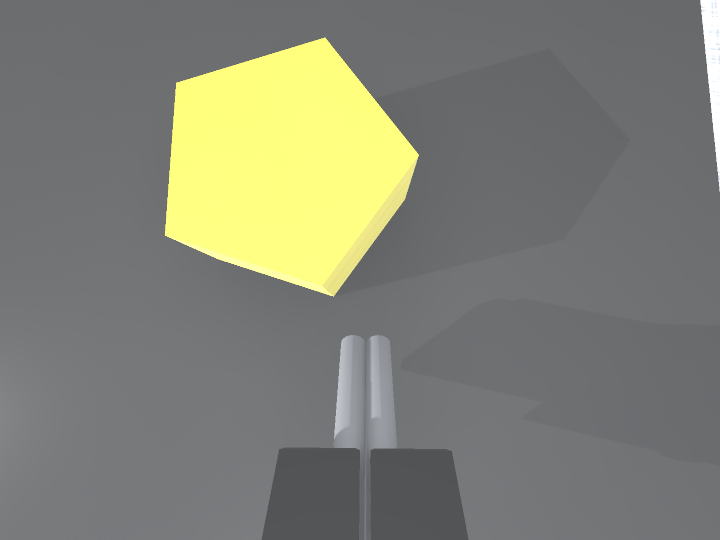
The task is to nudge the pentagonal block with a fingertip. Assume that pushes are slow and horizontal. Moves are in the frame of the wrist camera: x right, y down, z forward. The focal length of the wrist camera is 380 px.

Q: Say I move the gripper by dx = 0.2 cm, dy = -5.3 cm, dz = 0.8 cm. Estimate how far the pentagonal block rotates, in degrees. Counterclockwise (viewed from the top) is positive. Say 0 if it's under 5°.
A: 21
